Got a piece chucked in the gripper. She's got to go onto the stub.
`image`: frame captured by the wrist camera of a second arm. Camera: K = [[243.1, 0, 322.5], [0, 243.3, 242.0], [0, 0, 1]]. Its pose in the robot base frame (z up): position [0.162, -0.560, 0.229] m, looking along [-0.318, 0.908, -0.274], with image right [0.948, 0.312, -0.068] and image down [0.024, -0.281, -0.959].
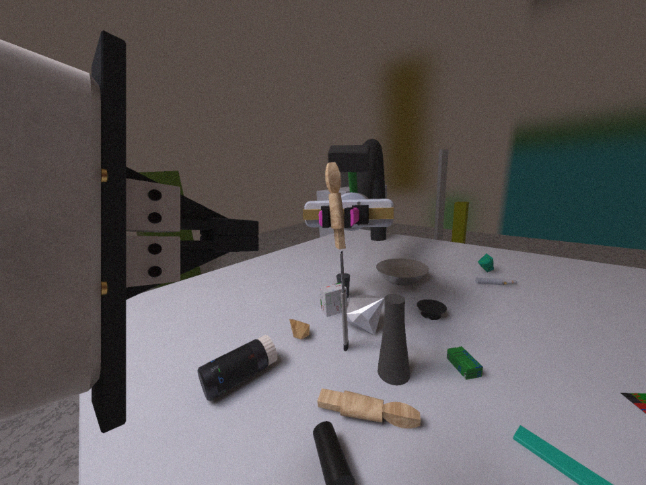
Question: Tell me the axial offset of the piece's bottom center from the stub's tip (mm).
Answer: 6.4
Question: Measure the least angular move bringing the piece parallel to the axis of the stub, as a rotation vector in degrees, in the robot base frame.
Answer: [4, 5, 0]
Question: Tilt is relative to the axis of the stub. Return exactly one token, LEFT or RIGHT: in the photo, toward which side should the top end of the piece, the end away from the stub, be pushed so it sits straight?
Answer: RIGHT
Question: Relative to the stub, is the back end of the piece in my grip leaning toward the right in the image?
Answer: No
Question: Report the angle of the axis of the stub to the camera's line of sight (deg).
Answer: 72
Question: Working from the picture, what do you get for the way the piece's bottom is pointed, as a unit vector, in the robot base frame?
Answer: [0.08, -0.07, -0.99]
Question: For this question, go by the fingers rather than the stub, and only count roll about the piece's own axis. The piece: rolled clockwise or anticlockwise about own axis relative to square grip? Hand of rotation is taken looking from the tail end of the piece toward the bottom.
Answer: Anticlockwise
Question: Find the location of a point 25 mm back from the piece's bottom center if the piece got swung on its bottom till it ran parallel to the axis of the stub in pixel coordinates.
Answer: x=339, y=227
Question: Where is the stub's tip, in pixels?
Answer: x=341, y=251
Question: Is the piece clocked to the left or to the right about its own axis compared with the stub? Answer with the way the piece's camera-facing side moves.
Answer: Right
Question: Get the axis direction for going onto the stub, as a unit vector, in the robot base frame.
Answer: [0.00, 0.00, -1.00]
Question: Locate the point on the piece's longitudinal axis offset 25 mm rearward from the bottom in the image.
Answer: x=338, y=226
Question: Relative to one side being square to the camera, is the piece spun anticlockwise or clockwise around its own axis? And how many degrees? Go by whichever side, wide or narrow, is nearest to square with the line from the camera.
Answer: Unclear from this view: somewhere between 7° anticlockwise and 42° anticlockwise. A closer look or another angle would help.
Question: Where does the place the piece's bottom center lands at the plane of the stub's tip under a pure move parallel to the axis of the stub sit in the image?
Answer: x=340, y=253
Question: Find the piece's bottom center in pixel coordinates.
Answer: x=340, y=247
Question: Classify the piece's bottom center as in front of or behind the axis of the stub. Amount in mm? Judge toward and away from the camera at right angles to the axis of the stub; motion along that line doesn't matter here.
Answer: Hard to tell from this view: probably between 18.0 mm in front and 2.0 mm in front. I'd look again from closer, or from another side.
